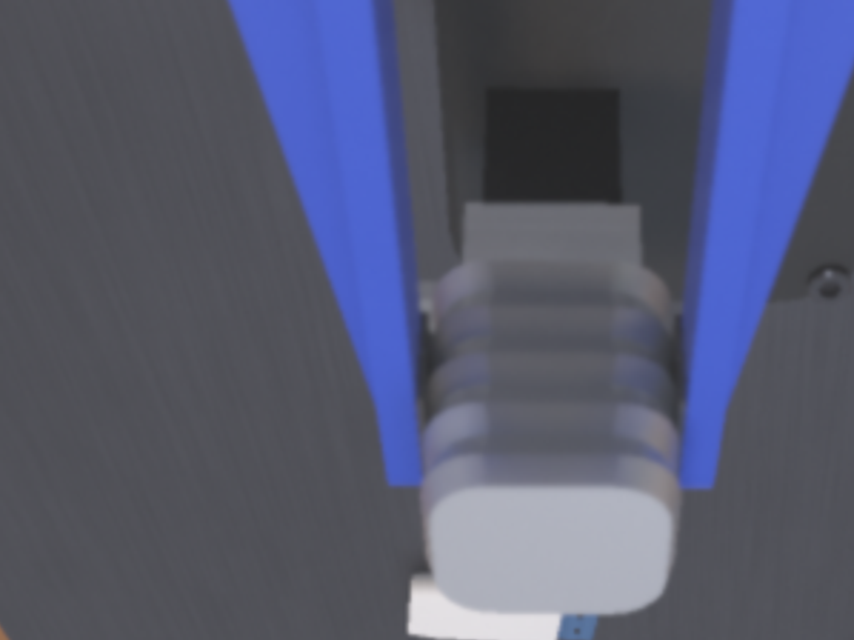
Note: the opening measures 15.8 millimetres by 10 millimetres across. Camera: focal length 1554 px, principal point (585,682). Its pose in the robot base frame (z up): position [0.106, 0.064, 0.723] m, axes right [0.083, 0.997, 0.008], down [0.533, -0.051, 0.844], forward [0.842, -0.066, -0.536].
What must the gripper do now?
It's lined up and straight, so push it straight in.

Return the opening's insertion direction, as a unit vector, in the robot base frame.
[0.00, 0.00, -1.00]

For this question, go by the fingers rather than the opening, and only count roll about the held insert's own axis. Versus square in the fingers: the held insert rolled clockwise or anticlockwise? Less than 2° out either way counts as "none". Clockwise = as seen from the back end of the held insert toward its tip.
none

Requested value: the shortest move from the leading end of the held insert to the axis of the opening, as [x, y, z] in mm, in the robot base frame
[0.0, 0.0, 0.0]

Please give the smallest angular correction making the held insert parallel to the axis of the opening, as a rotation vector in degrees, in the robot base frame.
[0, 0, 0]

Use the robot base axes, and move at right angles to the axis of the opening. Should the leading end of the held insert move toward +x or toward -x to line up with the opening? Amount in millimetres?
0.0 mm
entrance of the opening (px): (552,124)
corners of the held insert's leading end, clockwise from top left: (489,91), (615,92), (612,157), (492,155)
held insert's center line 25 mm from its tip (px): (552,271)
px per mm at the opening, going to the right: 8.3

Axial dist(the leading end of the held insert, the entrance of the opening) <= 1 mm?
yes
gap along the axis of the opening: 0.1 mm
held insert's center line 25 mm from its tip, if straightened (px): (552,271)
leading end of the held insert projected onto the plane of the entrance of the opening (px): (552,124)
